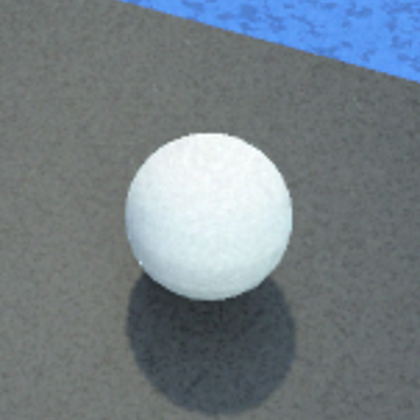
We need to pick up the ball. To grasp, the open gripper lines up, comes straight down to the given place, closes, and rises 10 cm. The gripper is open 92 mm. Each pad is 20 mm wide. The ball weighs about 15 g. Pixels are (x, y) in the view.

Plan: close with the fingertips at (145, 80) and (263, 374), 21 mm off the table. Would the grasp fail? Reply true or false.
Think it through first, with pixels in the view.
Way in: clear.
The fingers overlap it by 16 mm from their tips.
Width at the pads: 34 mm
Once gripped, the pads press on it about 10° from head-on.
Weight: about 15 g
Center of mass: (208, 216), 3 mm horizontally from the middle of where it's gripped
The pads can hold that.
Answer: false
